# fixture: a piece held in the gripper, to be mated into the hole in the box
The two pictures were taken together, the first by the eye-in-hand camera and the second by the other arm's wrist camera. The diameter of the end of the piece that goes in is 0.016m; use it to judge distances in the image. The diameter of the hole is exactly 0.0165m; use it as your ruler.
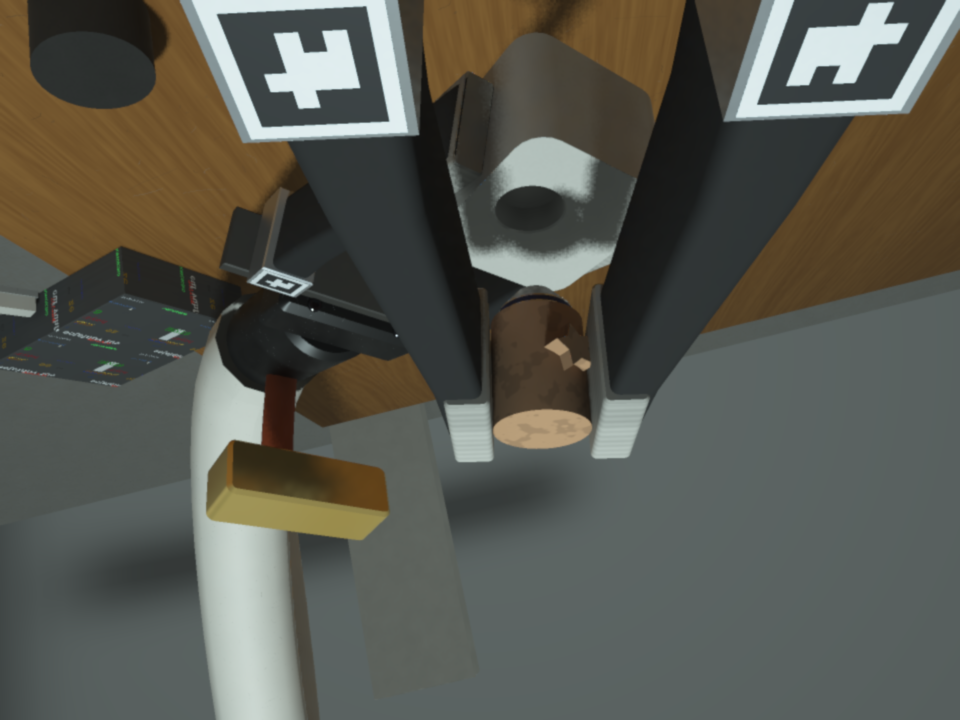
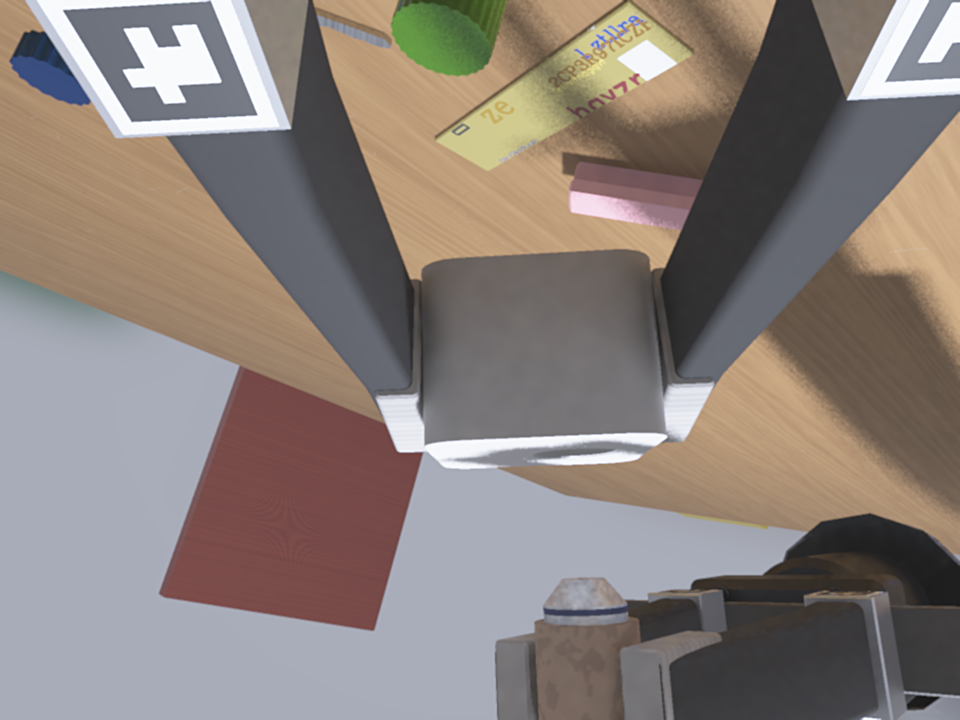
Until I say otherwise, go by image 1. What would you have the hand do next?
It's lined up and straight, so guide it straight in.
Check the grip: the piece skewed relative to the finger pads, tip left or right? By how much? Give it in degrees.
0°
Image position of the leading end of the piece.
(534, 295)
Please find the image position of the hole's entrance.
(529, 210)
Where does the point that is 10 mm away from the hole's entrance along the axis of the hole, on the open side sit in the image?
(531, 244)
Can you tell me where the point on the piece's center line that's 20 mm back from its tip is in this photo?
(539, 376)
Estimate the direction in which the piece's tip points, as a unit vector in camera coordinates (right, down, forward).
[-0.01, -0.87, 0.49]
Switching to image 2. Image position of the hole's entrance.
(574, 453)
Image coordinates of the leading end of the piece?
(583, 578)
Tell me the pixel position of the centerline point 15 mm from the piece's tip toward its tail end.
(588, 661)
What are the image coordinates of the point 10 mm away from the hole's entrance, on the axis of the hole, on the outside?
(578, 504)
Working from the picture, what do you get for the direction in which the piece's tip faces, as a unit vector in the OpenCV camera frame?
[-0.03, -0.97, 0.25]
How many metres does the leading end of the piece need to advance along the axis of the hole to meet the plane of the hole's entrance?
0.0241 m
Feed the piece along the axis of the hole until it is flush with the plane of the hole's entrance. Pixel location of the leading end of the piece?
(574, 453)
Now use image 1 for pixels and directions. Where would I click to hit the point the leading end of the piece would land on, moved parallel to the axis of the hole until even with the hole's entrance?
(529, 210)
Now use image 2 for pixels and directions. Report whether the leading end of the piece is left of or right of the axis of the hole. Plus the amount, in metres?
0.0000 m
